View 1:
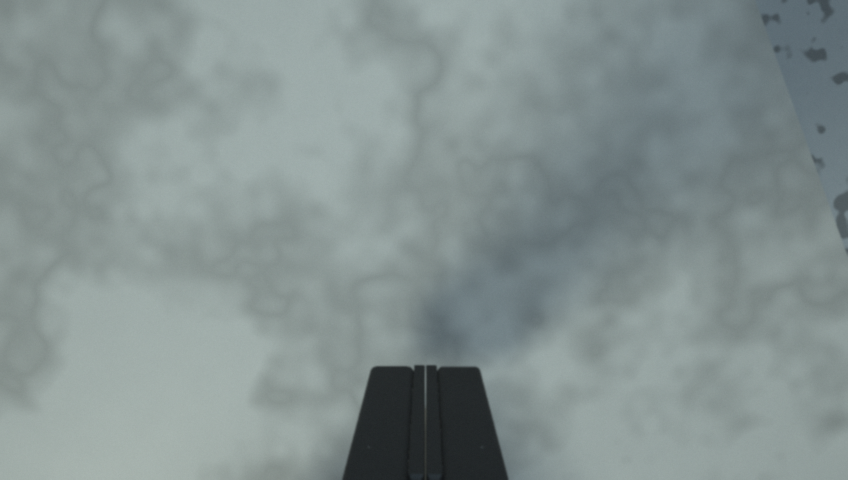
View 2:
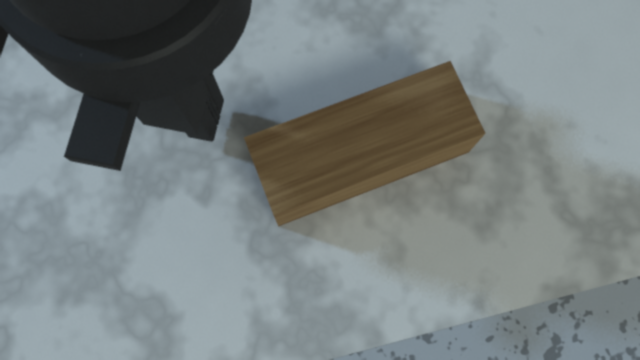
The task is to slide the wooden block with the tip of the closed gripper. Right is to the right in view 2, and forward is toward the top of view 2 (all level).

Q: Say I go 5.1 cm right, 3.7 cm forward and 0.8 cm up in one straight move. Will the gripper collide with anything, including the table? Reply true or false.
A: false
